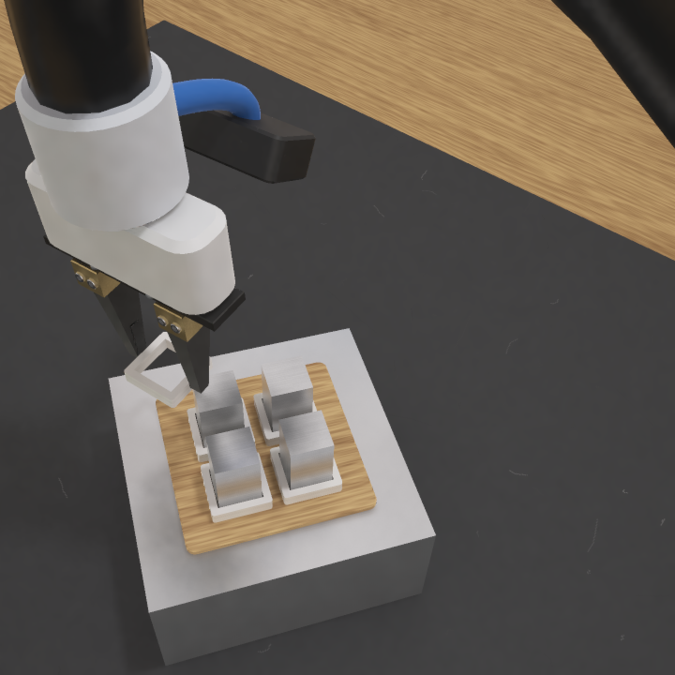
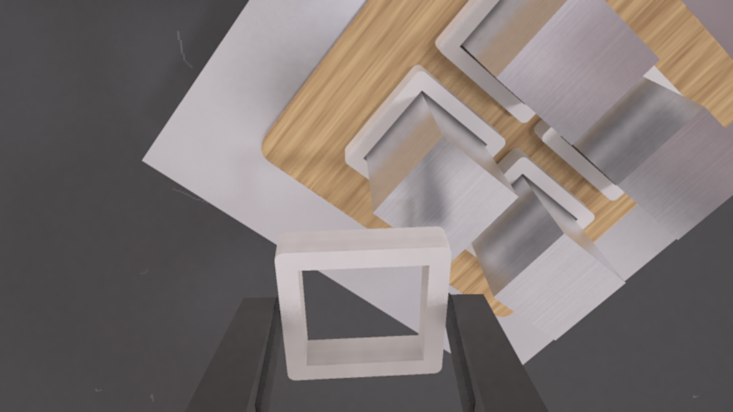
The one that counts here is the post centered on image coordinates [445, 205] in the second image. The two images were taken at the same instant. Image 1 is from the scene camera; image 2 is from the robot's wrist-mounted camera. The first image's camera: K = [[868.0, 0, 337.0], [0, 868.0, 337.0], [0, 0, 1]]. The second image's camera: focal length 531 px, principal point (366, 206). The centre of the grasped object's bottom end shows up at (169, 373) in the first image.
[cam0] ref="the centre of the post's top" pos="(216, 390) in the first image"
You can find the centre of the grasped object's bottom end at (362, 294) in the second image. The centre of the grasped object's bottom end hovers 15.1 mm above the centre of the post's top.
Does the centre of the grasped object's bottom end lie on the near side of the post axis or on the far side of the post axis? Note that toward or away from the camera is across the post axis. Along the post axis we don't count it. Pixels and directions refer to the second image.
Far side
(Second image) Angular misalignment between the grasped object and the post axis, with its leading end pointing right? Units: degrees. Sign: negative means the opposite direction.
0
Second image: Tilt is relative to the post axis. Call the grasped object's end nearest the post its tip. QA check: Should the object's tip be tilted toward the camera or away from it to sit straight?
The tip should be tilted 2° away from the camera.
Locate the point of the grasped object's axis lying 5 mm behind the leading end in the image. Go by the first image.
(168, 367)
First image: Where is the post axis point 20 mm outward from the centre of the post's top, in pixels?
(213, 368)
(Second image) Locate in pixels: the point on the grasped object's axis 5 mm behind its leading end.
(363, 309)
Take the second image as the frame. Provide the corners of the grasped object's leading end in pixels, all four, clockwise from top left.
(277, 231), (444, 225), (435, 347), (290, 354)
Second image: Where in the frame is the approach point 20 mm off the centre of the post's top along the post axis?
(463, 251)
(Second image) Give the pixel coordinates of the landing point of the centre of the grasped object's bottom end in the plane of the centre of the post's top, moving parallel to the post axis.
(360, 256)
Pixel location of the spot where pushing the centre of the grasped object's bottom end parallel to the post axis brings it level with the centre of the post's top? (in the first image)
(172, 390)
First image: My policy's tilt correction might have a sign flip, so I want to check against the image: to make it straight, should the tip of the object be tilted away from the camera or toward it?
The tip should be tilted toward the camera.
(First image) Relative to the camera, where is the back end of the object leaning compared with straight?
Toward the camera
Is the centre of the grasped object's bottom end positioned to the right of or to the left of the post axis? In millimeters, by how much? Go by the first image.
24 mm left
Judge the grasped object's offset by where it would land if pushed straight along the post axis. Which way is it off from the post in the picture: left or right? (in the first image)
Left
